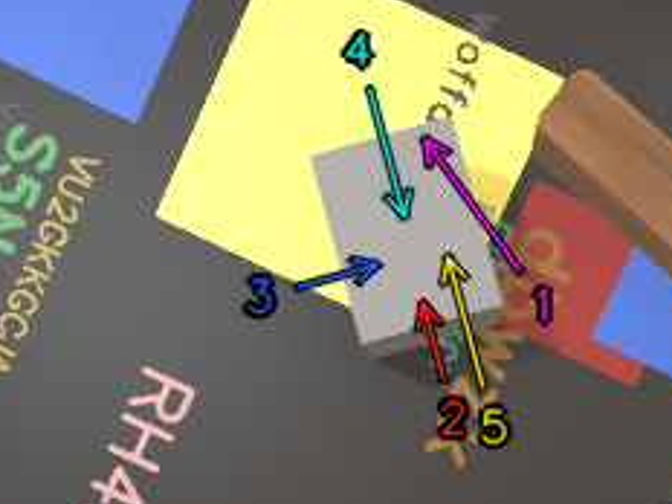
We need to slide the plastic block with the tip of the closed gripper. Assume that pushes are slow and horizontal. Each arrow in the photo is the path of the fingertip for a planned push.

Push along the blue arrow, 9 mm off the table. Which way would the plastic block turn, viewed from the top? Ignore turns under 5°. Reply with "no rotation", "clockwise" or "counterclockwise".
no rotation
